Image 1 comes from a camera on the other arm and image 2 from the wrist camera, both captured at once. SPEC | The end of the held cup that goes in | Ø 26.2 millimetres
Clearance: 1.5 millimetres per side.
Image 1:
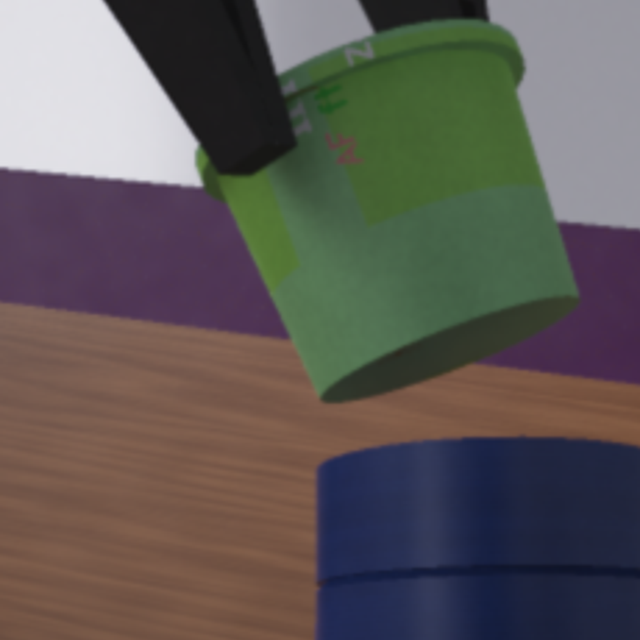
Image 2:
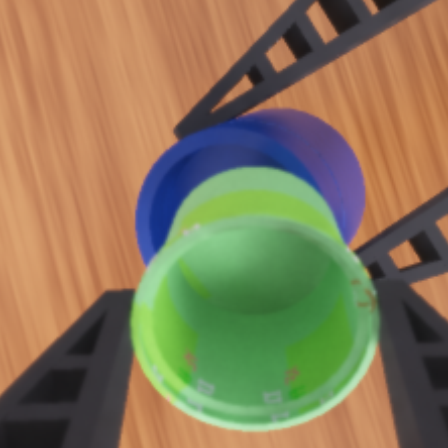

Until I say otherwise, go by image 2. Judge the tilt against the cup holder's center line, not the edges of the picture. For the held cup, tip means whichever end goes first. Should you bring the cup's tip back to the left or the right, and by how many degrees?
The right, 16°

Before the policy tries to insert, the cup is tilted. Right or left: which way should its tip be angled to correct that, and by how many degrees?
Right, 16 degrees

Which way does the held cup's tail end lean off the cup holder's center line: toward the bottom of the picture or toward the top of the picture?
down

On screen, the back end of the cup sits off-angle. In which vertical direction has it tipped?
Down
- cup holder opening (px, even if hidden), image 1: (492, 471)
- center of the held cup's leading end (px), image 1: (450, 351)
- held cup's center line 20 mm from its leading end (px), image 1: (375, 157)
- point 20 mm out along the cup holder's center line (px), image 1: (488, 274)
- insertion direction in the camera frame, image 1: [0.02, 0.99, -0.17]
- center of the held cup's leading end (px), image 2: (254, 244)
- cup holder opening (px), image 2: (230, 229)
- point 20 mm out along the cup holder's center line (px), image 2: (189, 258)
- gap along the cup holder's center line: 1.04 cm
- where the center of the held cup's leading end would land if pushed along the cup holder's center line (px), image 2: (271, 230)
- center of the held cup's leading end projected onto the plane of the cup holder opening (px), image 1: (452, 460)

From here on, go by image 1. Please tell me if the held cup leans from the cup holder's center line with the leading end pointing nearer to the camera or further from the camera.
further
